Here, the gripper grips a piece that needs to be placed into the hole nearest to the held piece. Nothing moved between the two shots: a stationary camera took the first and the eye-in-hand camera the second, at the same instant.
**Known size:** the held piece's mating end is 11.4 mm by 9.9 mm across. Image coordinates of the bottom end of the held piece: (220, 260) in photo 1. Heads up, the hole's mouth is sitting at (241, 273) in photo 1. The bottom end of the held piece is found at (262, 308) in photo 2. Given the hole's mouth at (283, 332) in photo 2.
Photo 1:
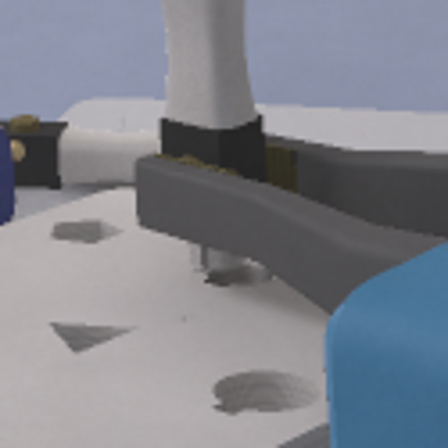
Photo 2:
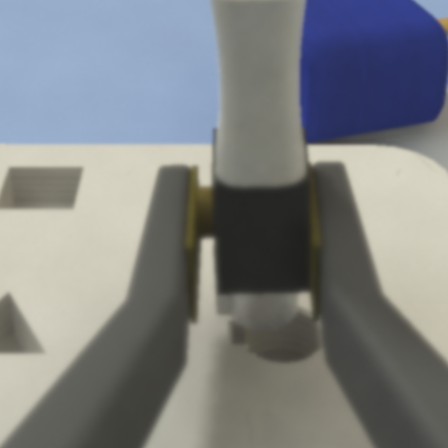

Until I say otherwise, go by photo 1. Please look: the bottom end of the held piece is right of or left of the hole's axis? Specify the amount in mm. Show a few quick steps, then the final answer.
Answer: Lower end at (220, 260), hole at (241, 273)
Gap along the axis ≈ 2.5 mm
Pushed straight in, it lands at (221, 274)
Its miss has a component of 20.1 px left
Scale that way ≈ 5.82 px/mm
Offset = 20.1 / 5.82 = 3.5 mm
Answer: Left, 3.5 mm
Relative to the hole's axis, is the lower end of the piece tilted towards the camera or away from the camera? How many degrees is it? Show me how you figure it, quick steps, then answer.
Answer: If it were straight, the piece would be seen about 72° from end-on
It's seen about 70° from end-on
Its top leans 72 - 70 = 2° towards the camera, so its lower end points away from the camera
Answer: Away, 2°
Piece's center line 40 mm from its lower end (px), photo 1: (205, 35)
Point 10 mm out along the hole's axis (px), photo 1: (238, 216)
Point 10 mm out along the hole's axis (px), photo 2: (285, 275)
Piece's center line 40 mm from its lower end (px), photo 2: (258, 52)
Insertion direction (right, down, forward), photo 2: [-0.01, 0.86, 0.51]
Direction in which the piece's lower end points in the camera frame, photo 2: [0.02, 0.86, 0.52]
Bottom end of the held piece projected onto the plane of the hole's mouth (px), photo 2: (262, 322)
